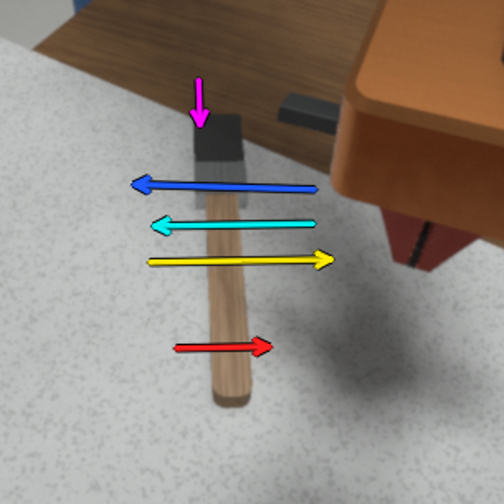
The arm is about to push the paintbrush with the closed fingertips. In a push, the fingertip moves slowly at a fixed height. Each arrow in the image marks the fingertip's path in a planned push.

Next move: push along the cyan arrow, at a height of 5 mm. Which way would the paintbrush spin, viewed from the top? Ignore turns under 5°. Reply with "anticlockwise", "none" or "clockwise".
clockwise
